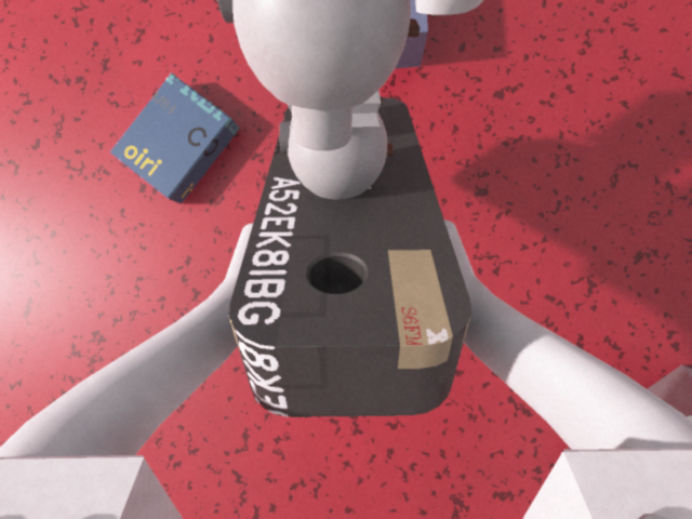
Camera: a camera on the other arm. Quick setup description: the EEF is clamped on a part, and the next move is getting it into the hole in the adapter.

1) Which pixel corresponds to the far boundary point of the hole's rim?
(335, 254)

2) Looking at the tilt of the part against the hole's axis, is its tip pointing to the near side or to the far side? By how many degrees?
2° to the far side

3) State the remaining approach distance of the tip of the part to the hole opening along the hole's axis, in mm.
18 mm

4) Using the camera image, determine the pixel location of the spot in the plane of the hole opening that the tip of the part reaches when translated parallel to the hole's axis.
(329, 252)

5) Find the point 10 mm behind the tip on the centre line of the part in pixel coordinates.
(322, 48)

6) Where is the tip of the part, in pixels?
(322, 137)

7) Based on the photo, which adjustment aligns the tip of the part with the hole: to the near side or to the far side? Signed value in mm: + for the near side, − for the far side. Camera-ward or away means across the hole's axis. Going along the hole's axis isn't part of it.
5

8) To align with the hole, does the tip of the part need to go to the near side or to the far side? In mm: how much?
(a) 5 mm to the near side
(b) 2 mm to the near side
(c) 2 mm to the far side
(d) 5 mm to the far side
a

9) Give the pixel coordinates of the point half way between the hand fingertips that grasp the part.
(333, 1)

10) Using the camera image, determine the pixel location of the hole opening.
(337, 272)

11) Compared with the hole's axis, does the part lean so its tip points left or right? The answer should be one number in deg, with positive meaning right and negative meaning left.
-3

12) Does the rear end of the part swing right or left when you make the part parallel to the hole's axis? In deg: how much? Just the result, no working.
3° left

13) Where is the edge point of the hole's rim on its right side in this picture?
(365, 270)
